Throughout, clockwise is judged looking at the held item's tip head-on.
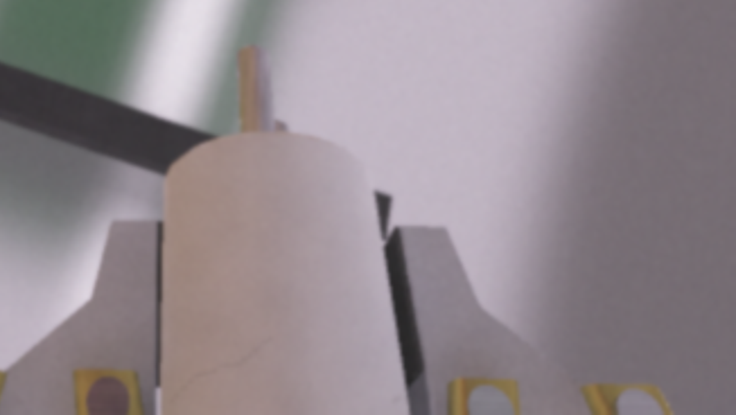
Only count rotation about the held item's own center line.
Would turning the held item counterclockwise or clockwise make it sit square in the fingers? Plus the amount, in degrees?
counterclockwise, 14.5°
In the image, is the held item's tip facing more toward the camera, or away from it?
away
